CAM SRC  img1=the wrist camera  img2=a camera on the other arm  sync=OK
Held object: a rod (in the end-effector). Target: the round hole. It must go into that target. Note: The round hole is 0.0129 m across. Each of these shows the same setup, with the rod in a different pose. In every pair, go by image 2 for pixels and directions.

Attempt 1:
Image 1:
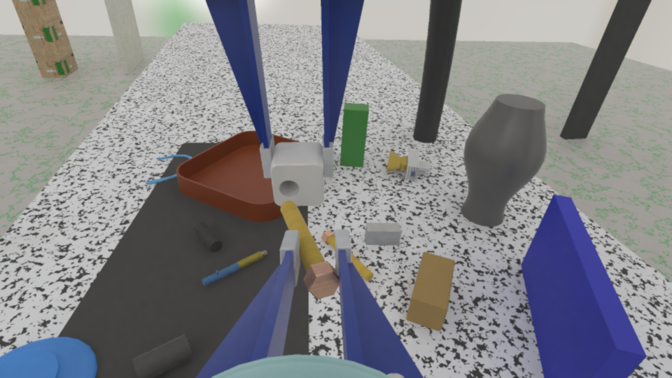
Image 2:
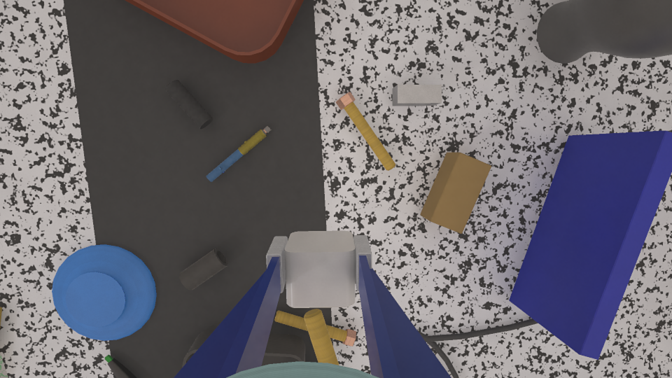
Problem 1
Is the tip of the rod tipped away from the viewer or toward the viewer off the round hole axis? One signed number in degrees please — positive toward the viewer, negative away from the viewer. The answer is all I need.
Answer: -12
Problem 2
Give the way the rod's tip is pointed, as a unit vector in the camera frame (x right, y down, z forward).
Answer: [-0.31, -0.95, 0.02]

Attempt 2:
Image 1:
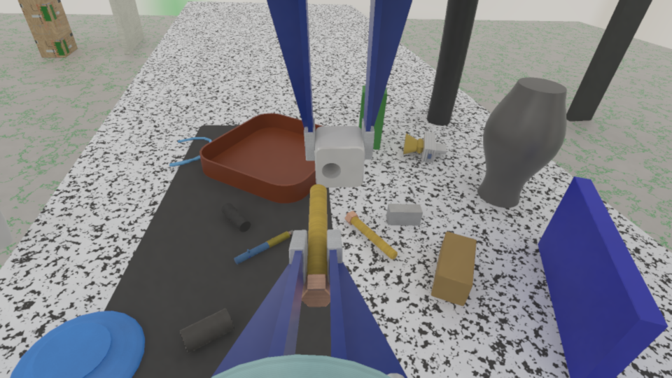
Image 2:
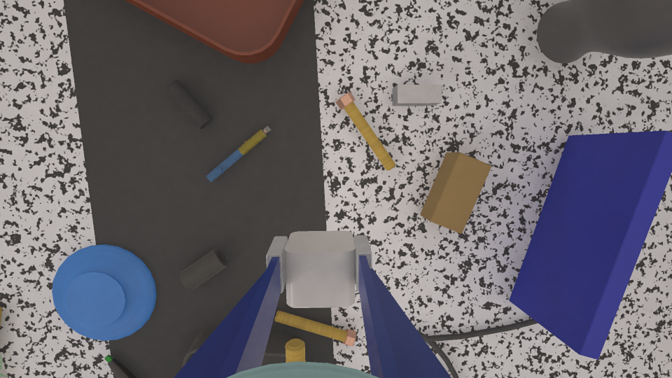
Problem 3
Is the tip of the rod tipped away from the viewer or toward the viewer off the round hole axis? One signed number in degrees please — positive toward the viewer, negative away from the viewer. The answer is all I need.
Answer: 0
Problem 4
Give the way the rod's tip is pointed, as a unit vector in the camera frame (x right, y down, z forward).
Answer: [-0.01, -0.99, -0.17]

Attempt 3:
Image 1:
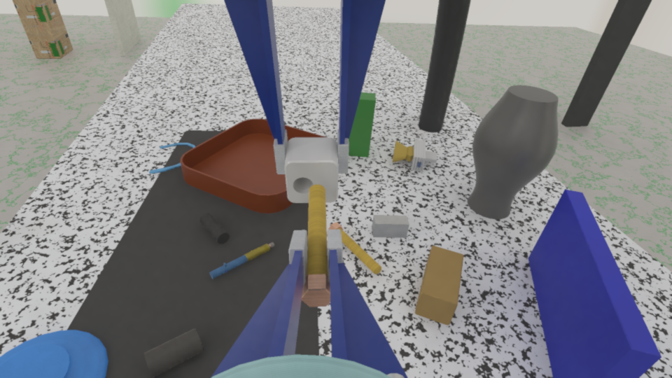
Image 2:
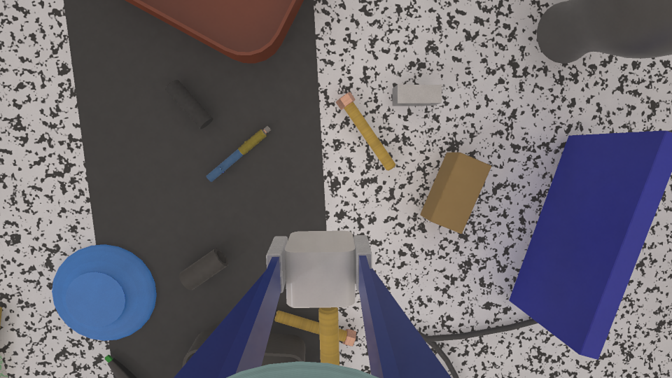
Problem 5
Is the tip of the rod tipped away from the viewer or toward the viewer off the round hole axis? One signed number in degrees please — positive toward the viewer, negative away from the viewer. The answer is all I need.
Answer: 0
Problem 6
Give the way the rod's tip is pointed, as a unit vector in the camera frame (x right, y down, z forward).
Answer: [-0.02, -0.98, -0.17]

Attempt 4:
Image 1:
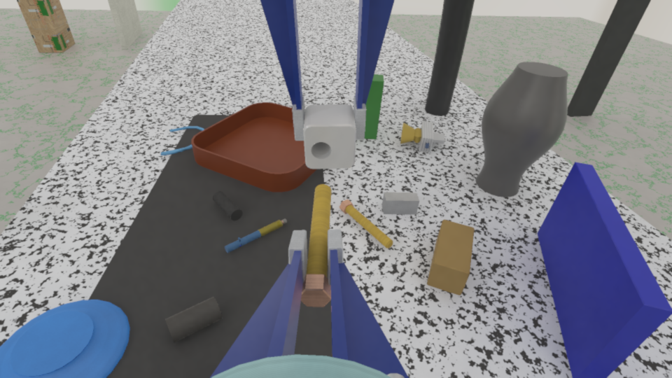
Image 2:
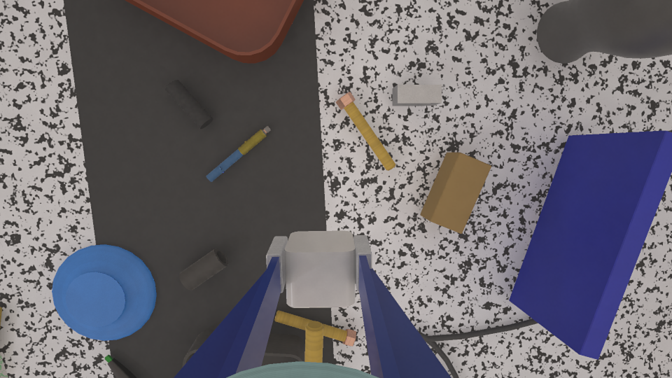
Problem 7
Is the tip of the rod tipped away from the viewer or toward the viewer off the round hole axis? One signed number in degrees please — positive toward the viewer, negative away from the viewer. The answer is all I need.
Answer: 0
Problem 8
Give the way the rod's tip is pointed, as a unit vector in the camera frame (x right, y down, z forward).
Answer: [0.04, -0.99, -0.16]
